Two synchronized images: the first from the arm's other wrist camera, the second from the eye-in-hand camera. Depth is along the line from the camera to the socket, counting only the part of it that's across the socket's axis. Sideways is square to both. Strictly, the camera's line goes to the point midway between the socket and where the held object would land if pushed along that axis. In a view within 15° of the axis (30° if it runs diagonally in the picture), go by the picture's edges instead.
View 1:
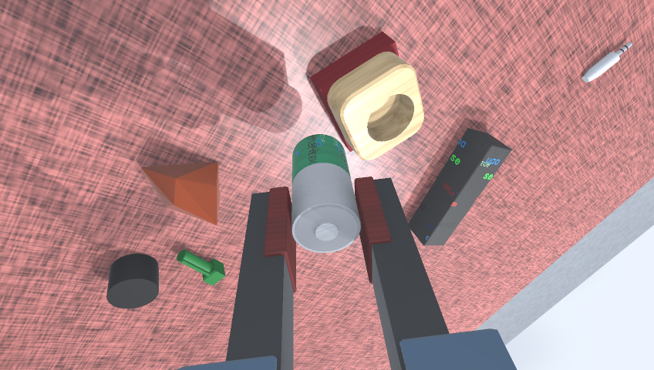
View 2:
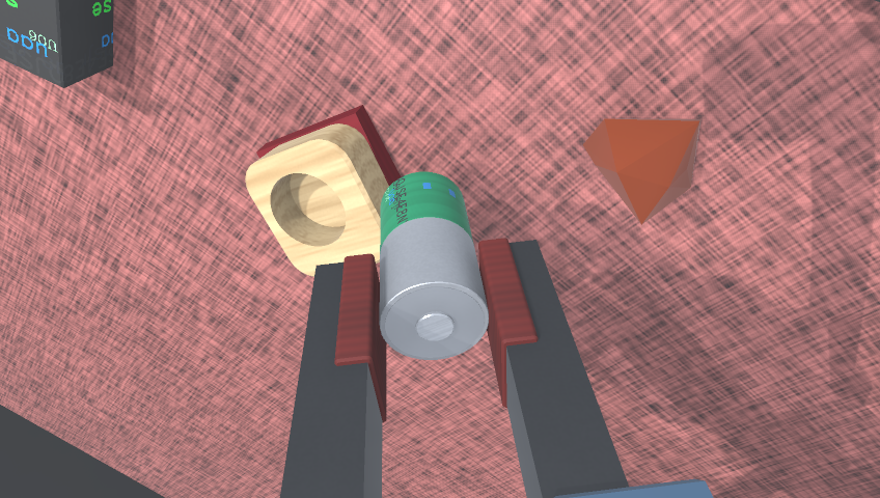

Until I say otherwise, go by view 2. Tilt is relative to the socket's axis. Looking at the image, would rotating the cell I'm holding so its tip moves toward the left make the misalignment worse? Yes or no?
Yes

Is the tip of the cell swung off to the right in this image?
No.

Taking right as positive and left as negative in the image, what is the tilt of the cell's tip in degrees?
-19°

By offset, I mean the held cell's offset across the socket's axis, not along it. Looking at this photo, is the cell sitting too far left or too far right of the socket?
It's sitting too far right.

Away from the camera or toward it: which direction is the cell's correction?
Away from the camera.
